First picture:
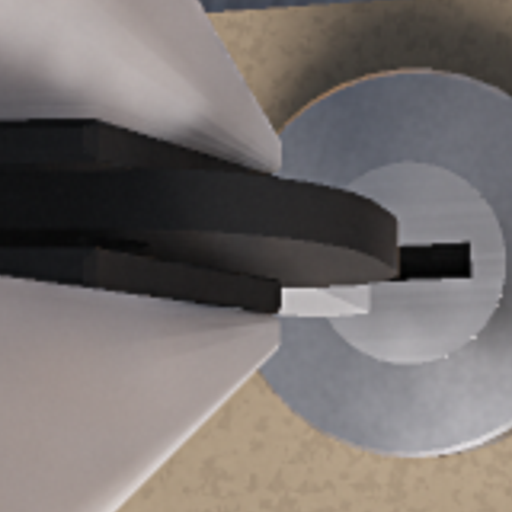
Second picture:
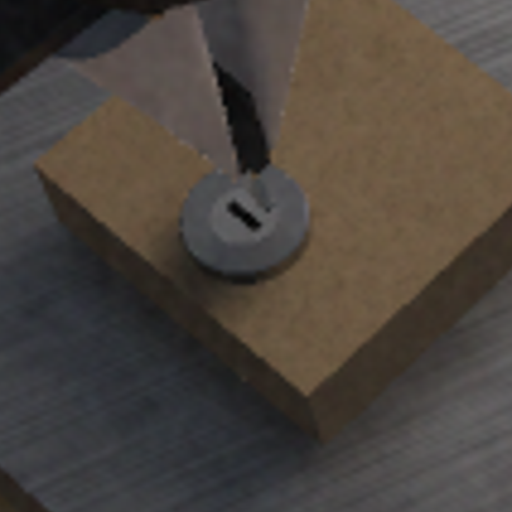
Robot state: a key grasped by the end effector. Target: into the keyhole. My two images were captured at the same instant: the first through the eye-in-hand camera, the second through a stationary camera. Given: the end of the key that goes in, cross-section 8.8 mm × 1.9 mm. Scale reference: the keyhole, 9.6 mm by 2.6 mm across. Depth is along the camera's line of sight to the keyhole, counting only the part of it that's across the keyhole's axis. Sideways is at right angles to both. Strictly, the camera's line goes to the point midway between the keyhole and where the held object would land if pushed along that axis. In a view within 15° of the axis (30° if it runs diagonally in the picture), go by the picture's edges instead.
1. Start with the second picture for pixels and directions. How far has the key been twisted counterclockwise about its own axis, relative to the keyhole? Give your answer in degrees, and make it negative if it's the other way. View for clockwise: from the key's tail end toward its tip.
-3
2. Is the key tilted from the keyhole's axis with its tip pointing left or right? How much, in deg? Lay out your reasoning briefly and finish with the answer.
Tip at x=264, y=205
10 mm back along its center line: x=252, y=181
If it were straight, that would be at x=257, y=182
The difference has a component of 4.3 px left
At about 4.69 px/mm, that's 4.3 / 4.69 = 0.9 mm
Its tail end leans asin(0.9 / 10) = 5° that way, so its tip points right
Answer: Right, 5°
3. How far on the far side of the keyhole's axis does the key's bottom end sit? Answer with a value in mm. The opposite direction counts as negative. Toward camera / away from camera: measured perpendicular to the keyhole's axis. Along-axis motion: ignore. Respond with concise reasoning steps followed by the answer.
The second picture: tip at x=264, y=205, keyhole at x=244, y=216
The first picture: tip at x=317, y=303, keyhole at x=408, y=263
Let g be the gap along the axis, d the offset away from the second picture's camera, and s the offset to the right in the second picture
s ≈ 5.0 mm
In the second picture it looks 0.9 mm out along the axis: 0.52 g + 0.85 d - 0.01 s = 0.9
In the first picture it looks 5.5 mm out along the axis: 0.3 g - 0.93 d + 0.21 s = 5.5
Solving: g = 6.3 mm, d = -2.7 mm
Answer: -2.7
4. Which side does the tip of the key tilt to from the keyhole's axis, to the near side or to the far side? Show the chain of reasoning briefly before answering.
Tip at x=264, y=205
10 mm back along its center line: x=252, y=181
If it were straight, that would be at x=257, y=182
The difference has a component of 2.4 px to the far side
At about 3.96 px/mm, that's 2.4 / 3.96 = 0.6 mm
Its tail end leans asin(0.6 / 10) = 3° that way, so its tip points to the near side
Answer: Near side
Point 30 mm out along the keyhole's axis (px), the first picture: x=255, y=226
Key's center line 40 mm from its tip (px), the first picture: x=118, y=217
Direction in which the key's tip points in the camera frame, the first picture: [0.08, 0.05, 1.00]
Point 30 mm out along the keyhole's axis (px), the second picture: x=220, y=145
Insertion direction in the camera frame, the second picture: [-0.02, 0.43, 0.90]
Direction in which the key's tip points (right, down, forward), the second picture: [0.09, 0.45, 0.89]
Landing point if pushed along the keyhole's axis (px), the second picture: x=269, y=219
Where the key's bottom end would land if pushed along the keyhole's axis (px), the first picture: x=346, y=307
